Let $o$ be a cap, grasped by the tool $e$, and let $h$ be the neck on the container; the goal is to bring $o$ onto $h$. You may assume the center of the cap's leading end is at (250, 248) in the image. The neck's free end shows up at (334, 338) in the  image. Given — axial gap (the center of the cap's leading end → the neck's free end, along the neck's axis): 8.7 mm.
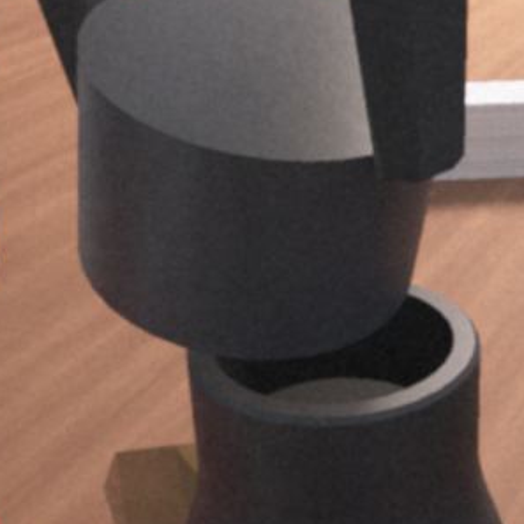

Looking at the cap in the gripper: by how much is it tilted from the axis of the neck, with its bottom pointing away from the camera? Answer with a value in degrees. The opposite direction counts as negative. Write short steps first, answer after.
If it were straight, the cap would be seen about 64° from end-on
It's seen about 52° from end-on
Its top leans 64 - 52 = 12° towards the camera, so its bottom points away from the camera
Answer: 12
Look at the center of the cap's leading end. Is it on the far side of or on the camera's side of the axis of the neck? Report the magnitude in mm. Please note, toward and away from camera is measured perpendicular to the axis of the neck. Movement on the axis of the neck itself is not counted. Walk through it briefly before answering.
Bottom at (250, 248), neck at (334, 338)
Gap along the axis ≈ 8.7 mm
Pushed straight on, it lands at (254, 301)
Its miss has a component of 41.6 px away from the camera
Scale that way ≈ 3.39 px/mm
Offset = 41.6 / 3.39 = 12.3 mm
Answer: 12.3 mm to the far side
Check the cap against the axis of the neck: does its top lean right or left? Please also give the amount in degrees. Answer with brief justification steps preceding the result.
Bottom at (250, 248)
30 mm back along its center line: (270, 64)
If it were straight, that would be at (234, 43)
The difference has a component of 35.8 px right
At about 7.79 px/mm, that's 35.8 / 7.79 = 4.6 mm
Its top leans asin(4.6 / 30) = 9° that way, so its bottom points left
Answer: 9° right
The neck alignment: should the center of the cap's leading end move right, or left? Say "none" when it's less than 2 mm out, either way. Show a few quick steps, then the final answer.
Bottom at (250, 248), neck at (334, 338)
Gap along the axis ≈ 8.7 mm
Pushed straight on, it lands at (254, 301)
Its miss has a component of 77.8 px left
Scale that way ≈ 7.06 px/mm
Offset = 77.8 / 7.06 = 11.0 mm
Answer: Right
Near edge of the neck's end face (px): (344, 416)
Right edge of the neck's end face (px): (473, 329)
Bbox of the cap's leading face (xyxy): [77, 155, 412, 361]
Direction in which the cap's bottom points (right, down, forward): [-0.19, 0.76, 0.62]
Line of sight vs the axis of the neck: 60°
